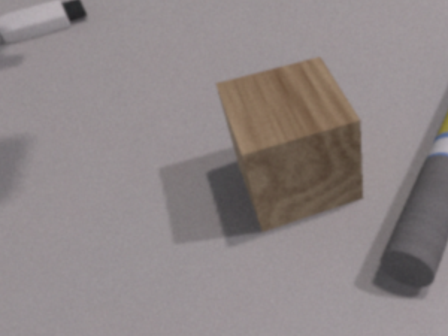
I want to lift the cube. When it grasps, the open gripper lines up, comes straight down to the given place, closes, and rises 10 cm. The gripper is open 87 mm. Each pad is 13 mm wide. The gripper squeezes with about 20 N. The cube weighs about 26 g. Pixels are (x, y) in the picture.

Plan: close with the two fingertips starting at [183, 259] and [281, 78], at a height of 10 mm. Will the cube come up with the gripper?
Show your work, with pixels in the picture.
Way in: clear.
The fingers overlap it by 25 mm from their tips.
They meet a corner or a slope.
That's too steep for friction to hold.
Answer: No
